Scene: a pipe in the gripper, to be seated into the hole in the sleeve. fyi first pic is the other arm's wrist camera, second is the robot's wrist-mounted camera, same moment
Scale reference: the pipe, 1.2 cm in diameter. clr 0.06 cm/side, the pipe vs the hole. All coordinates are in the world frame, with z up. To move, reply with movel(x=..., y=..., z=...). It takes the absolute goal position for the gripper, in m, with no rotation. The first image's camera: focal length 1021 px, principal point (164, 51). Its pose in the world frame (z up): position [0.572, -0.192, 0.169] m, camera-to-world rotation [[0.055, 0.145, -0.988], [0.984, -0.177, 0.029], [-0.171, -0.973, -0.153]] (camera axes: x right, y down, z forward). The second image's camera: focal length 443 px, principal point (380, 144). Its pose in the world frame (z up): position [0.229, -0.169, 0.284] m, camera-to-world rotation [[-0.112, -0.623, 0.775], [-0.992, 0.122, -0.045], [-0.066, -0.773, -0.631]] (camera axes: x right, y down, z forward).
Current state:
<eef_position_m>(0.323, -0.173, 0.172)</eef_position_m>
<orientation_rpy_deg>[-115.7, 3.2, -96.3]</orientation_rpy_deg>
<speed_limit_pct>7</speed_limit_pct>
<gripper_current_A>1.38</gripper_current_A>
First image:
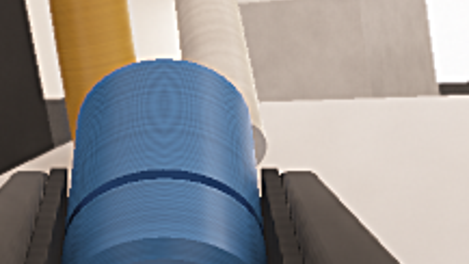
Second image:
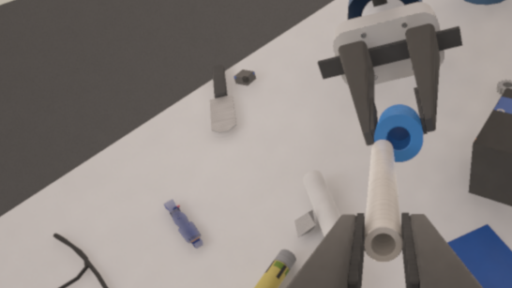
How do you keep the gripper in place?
movel(x=0.323, y=-0.173, z=0.172)
